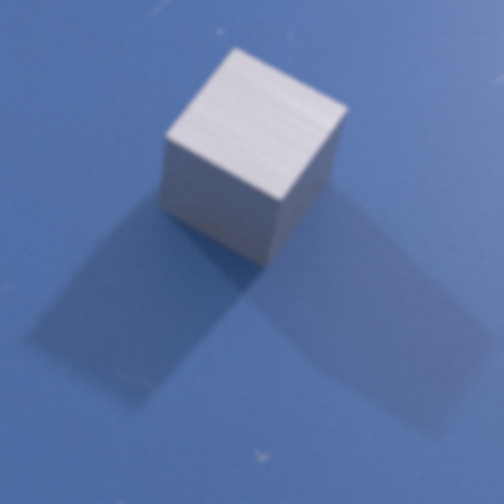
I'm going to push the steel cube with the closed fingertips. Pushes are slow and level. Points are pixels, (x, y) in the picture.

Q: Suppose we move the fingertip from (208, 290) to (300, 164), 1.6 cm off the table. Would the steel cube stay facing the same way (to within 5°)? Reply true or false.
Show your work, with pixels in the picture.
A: In the picture, it goes mostly up.
The center of mass is at (250, 158). Projected to the push's height, it's at (253, 141).
The push's line passes right of the center of mass.
Pushing up, right of the center of mass, turns it counterclockwise.
Answer: false
